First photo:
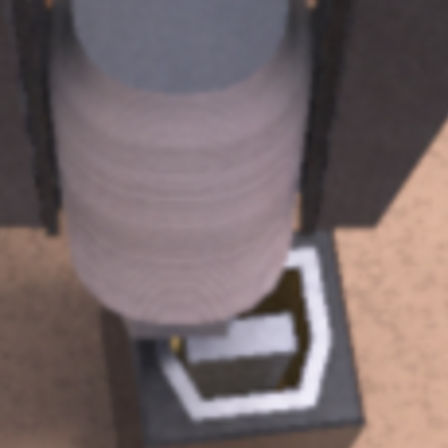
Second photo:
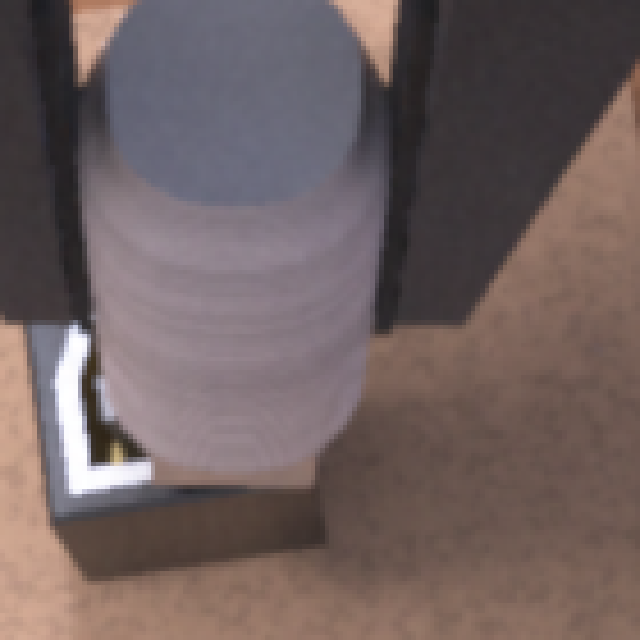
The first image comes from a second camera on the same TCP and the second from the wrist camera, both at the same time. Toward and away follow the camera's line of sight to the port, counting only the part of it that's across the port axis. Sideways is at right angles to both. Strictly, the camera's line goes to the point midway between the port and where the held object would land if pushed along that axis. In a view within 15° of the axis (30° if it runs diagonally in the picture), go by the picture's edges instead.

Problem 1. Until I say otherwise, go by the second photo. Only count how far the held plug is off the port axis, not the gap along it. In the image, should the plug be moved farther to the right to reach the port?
No
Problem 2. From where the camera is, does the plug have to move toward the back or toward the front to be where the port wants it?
back
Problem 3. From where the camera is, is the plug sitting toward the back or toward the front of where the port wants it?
front
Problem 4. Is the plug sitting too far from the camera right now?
No
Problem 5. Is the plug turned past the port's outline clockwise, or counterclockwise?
clockwise
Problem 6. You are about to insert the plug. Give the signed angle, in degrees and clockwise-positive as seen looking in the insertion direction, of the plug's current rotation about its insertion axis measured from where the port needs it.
+8°
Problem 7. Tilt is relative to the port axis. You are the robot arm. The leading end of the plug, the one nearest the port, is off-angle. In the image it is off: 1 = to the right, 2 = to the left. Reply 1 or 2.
2
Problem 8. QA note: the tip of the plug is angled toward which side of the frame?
Left
